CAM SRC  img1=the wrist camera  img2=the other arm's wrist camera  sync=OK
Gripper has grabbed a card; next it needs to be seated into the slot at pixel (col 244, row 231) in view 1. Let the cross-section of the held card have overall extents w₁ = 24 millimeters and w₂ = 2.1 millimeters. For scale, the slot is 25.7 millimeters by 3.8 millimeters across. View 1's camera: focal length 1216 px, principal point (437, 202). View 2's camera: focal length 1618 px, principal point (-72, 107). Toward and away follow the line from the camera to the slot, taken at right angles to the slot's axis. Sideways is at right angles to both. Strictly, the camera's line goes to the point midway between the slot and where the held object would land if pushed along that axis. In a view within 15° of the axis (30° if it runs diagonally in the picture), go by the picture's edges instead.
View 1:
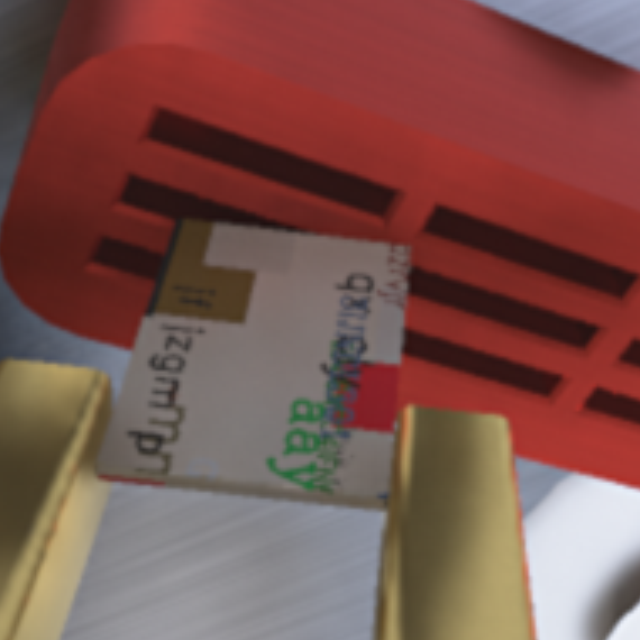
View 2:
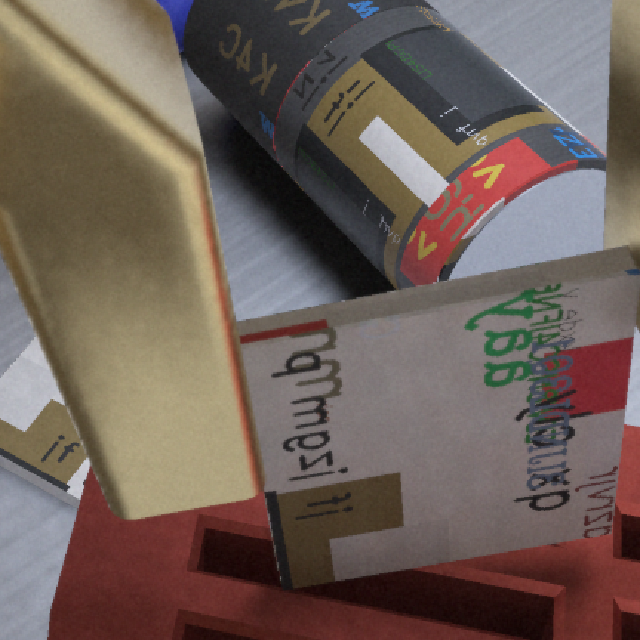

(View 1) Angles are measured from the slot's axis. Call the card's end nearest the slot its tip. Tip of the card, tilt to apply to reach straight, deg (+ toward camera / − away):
-2°
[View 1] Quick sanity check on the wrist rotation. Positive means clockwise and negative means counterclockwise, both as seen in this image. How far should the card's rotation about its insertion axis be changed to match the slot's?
20°
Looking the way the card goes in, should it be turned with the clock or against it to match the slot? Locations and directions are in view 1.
With it
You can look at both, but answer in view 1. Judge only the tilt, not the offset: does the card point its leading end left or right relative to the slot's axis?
Right
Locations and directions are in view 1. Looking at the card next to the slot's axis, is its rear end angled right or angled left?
Left
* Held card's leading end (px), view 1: (293, 239)
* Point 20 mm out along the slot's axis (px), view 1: (239, 366)
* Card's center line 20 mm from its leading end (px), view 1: (264, 382)
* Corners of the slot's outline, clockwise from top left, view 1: (129, 177), (364, 254), (349, 279), (117, 206)
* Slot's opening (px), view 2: (372, 578)
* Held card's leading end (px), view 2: (441, 551)
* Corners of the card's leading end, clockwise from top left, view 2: (277, 566), (601, 509), (611, 535), (283, 591)
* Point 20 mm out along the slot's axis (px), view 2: (398, 418)
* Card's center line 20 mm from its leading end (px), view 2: (435, 404)
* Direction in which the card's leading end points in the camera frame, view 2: [0.24, 0.67, 0.70]
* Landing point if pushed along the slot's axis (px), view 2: (438, 564)
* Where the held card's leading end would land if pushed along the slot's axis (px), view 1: (293, 227)
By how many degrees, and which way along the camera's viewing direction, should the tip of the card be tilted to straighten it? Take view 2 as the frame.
6° toward the camera
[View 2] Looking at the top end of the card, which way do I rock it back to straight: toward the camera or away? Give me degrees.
Away from the camera, 6°
